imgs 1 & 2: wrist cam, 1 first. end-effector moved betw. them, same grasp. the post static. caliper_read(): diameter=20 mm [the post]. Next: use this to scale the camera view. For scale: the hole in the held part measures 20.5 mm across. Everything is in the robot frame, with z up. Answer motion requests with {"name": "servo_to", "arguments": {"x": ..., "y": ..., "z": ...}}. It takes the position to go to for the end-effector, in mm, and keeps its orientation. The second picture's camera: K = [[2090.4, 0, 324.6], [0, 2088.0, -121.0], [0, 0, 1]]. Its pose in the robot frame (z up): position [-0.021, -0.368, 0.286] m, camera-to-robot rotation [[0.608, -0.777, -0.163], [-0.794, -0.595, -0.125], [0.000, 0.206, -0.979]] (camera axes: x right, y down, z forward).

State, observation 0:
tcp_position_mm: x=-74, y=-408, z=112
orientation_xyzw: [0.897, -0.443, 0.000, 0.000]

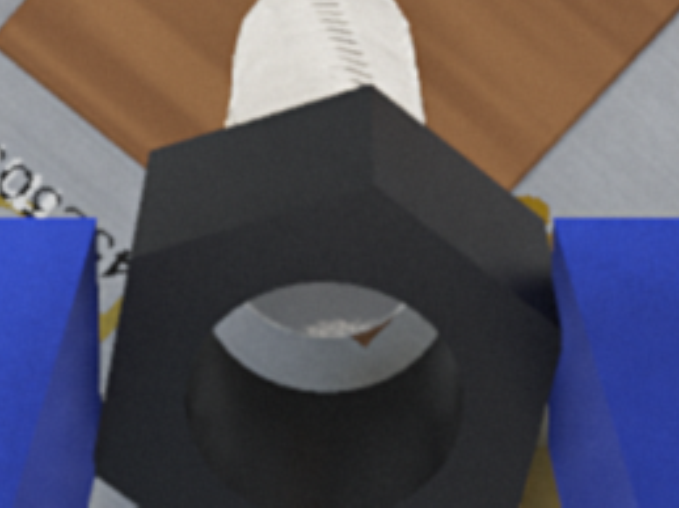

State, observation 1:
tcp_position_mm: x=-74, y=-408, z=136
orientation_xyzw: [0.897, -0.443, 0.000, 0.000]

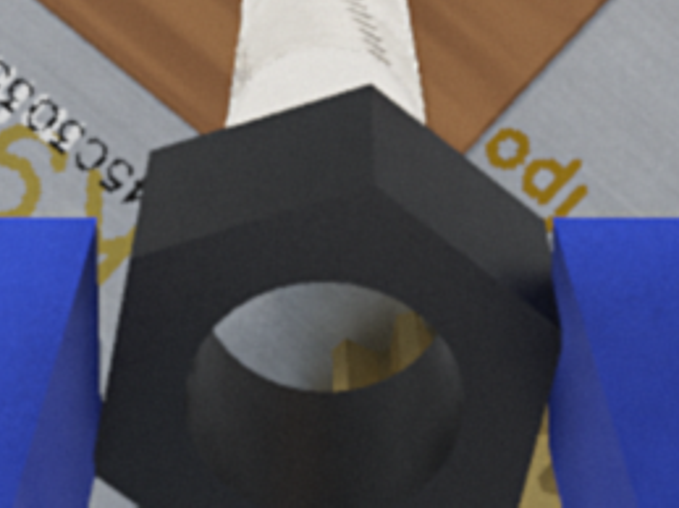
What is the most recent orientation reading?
[0.897, -0.443, 0.000, 0.000]
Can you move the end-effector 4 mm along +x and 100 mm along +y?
{"name": "servo_to", "arguments": {"x": -70, "y": -308, "z": 136}}
